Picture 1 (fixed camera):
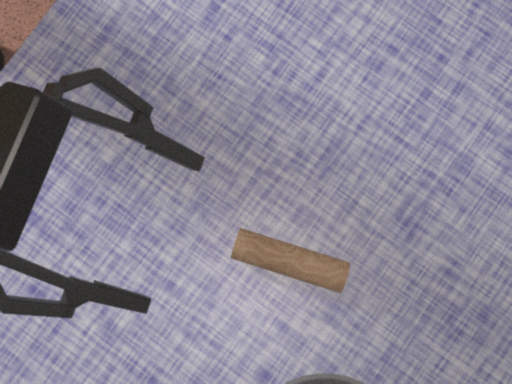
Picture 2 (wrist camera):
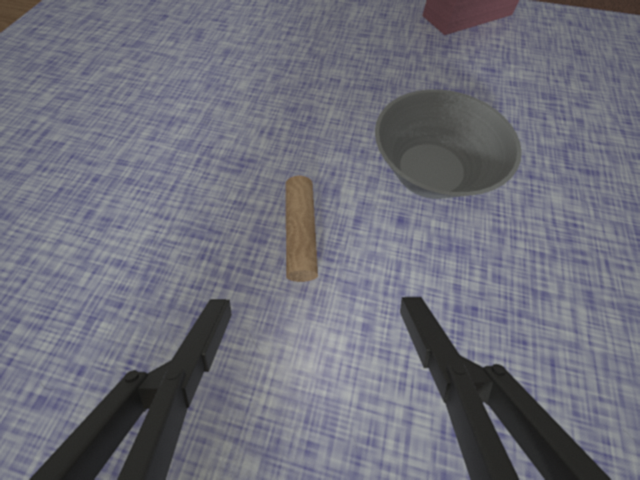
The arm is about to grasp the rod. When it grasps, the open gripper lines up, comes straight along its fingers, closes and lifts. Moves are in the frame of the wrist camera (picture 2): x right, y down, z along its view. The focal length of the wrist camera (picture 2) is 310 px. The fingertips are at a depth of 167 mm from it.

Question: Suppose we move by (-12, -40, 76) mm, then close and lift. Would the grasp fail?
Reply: Yes.

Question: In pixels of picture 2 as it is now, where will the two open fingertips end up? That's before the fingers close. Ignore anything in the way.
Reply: (244, 234) and (360, 232)
